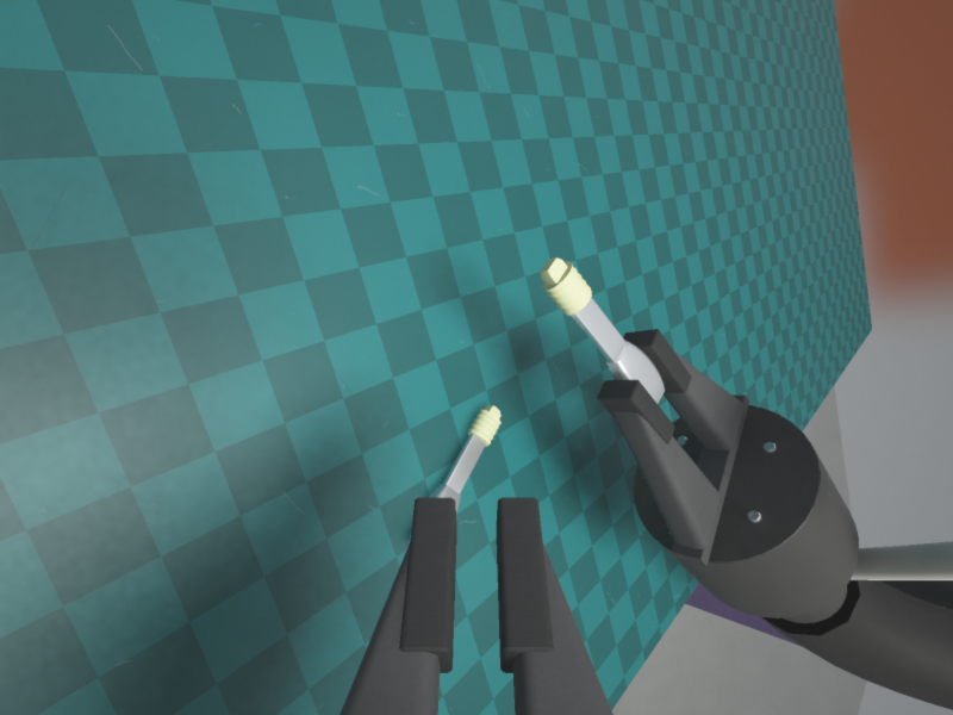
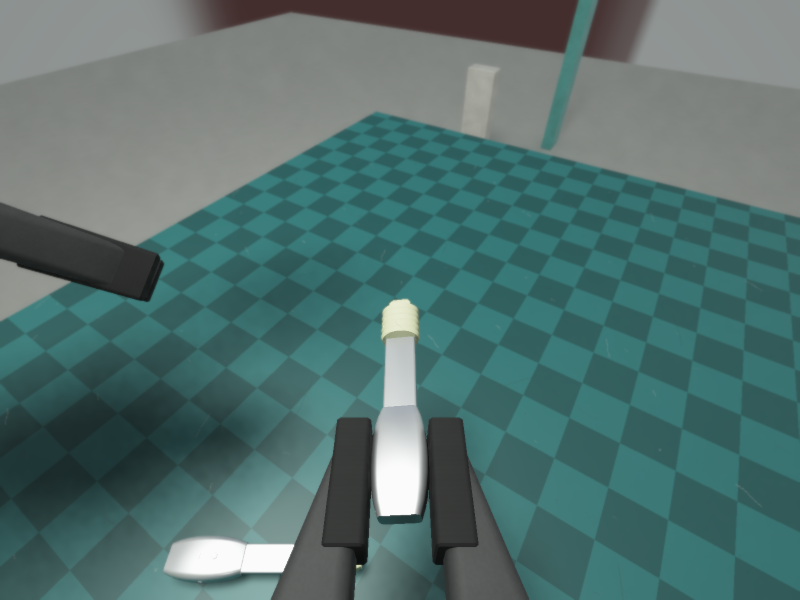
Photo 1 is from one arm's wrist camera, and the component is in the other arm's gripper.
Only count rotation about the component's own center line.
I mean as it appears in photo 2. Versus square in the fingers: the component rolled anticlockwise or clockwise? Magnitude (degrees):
anticlockwise, 8°
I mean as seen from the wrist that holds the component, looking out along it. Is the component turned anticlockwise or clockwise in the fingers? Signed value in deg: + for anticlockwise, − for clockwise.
8
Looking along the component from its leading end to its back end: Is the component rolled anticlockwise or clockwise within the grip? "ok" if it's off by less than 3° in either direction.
clockwise
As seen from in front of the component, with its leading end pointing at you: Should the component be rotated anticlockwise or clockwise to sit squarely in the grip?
anticlockwise
